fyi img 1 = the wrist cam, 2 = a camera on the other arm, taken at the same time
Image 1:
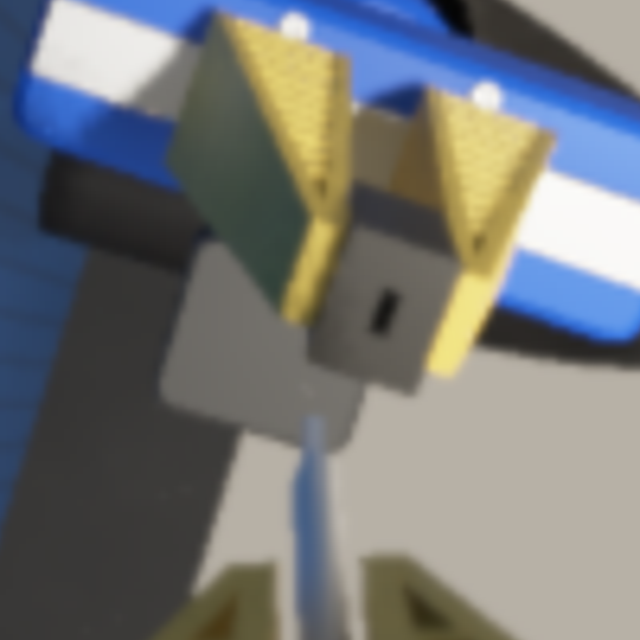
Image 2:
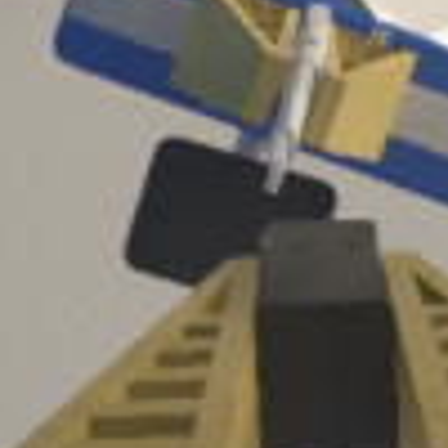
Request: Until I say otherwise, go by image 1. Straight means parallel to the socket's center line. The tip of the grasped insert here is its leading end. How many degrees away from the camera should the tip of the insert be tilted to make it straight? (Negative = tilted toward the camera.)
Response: 11.7°
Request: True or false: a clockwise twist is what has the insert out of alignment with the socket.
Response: False
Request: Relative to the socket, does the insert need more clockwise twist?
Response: Yes.
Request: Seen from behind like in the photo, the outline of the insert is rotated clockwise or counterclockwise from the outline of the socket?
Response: counterclockwise
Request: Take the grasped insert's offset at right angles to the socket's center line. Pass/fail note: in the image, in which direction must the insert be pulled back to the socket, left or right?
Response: Right
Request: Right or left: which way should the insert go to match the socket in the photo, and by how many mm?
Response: Right, 8 mm
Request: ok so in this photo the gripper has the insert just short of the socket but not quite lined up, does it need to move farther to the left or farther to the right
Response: farther to the right
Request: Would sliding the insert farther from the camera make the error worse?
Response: Yes
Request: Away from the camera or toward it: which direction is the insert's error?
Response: Away from the camera.
